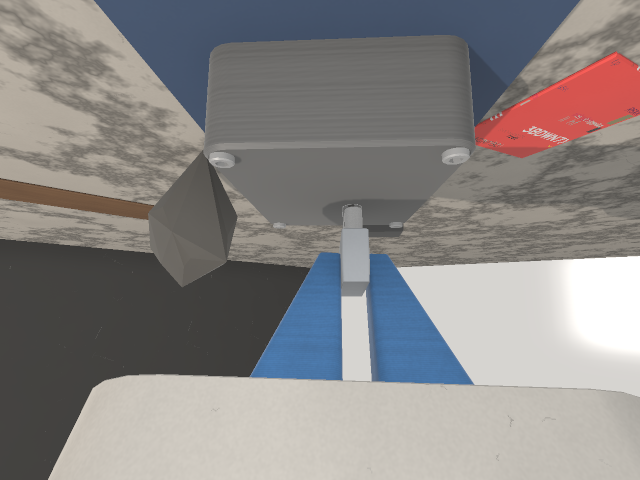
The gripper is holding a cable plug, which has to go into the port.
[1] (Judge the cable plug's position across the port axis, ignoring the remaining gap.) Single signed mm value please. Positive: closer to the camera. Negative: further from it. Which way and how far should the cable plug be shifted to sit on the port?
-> -9.5
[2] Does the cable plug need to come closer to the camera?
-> No.
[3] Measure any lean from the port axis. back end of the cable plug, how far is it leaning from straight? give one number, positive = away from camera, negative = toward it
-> -12°
